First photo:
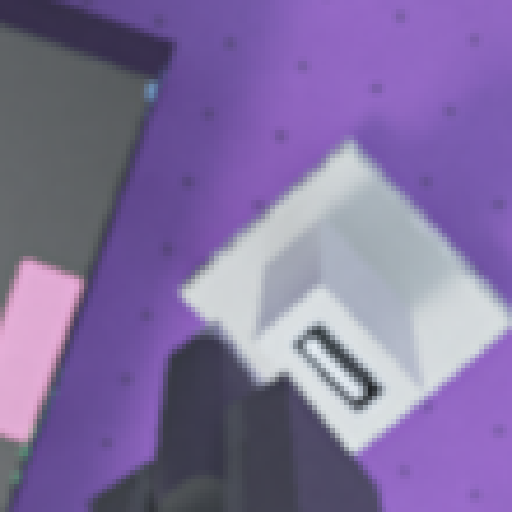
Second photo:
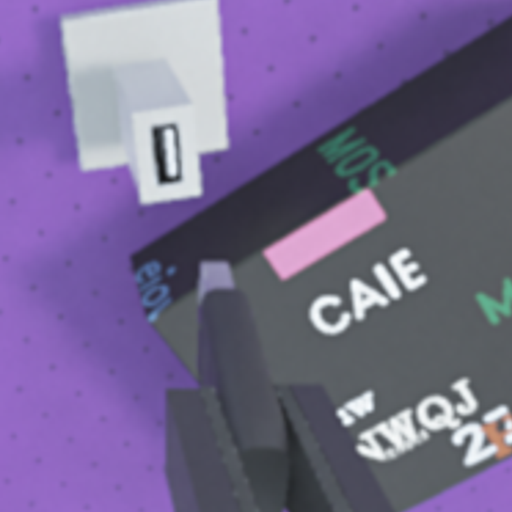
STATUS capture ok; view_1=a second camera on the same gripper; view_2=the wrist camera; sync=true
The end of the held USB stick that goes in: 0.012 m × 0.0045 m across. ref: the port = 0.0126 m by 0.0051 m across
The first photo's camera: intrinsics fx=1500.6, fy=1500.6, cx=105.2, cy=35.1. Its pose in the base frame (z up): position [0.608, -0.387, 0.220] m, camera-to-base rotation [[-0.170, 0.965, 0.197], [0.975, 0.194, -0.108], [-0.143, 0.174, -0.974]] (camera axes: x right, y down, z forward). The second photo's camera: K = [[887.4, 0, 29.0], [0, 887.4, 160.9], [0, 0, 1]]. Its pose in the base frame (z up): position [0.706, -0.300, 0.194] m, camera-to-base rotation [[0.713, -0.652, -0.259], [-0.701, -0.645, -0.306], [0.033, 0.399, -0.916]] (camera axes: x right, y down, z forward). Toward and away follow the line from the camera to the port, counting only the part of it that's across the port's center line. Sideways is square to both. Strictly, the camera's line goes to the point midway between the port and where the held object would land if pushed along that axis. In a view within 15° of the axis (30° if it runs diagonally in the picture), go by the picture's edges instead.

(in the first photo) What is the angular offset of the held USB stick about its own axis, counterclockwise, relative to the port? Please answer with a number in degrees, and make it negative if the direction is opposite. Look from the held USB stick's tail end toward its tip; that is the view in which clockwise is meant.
-7
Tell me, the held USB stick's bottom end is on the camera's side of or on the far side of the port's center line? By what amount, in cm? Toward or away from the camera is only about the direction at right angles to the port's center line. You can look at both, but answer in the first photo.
0.91 cm to the camera's side
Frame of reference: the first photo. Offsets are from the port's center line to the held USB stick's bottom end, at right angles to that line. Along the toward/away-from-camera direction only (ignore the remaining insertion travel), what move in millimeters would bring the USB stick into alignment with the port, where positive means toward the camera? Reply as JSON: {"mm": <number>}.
{"mm": -9.1}
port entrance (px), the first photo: (338, 367)
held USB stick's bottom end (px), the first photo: (233, 371)
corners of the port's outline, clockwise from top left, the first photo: (289, 344), (319, 319), (387, 390), (357, 415)
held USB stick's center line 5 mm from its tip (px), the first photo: (233, 386)
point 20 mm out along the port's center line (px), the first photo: (340, 435)
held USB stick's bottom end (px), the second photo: (212, 291)
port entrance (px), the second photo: (167, 154)
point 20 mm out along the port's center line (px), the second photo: (187, 200)
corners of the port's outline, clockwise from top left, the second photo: (150, 126), (177, 122), (183, 182), (157, 186)
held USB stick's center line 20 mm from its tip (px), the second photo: (229, 363)
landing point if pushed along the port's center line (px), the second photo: (183, 222)
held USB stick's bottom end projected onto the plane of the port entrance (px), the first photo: (245, 291)
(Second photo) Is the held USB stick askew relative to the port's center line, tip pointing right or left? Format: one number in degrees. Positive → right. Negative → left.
+5
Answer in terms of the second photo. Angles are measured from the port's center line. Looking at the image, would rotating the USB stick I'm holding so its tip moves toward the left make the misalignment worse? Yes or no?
No
